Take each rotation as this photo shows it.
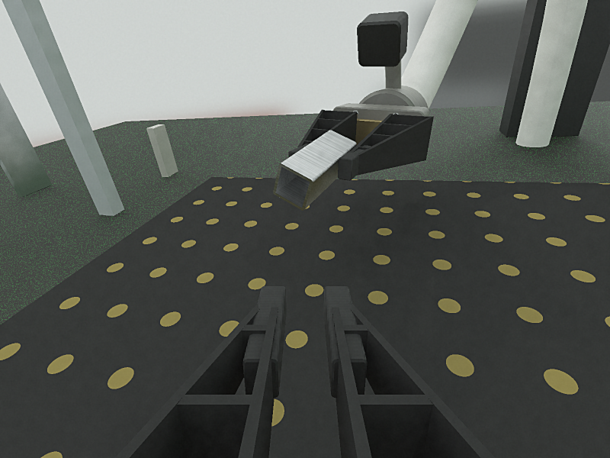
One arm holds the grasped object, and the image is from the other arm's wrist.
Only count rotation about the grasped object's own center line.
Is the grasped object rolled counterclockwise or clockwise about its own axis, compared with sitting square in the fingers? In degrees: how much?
clockwise, 20°
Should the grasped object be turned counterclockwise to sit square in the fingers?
yes
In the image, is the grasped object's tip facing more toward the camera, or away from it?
toward
